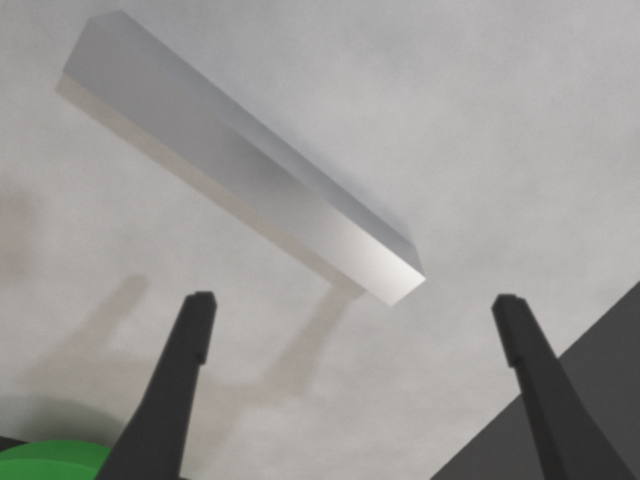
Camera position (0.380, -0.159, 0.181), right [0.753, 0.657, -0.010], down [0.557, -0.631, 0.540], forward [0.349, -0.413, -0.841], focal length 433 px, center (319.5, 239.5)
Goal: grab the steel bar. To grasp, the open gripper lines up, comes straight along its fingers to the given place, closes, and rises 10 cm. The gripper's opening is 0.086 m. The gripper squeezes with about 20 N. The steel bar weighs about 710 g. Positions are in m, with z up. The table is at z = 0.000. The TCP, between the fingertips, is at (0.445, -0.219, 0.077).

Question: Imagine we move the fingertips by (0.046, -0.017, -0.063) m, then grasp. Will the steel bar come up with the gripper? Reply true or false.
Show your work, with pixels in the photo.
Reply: Open fingertips: (303, 281) and (480, 282)
Their height above the table: 0.014 m
Way in: clear.
The fingers overlap it by 0.013 m from their tips.
They only catch its edge, so the first finger pushes it aside.
Answer: false

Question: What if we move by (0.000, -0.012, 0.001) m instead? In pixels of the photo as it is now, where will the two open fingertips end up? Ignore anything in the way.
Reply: (194, 321) and (463, 324)

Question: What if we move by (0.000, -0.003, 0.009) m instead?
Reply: (203, 324) and (495, 327)

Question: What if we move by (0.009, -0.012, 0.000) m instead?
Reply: (217, 333) and (478, 335)

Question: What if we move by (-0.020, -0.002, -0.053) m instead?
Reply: (199, 189) and (414, 191)

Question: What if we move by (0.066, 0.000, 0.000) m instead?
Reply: (368, 390) and (605, 393)

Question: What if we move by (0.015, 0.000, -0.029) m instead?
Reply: (266, 268) and (493, 270)
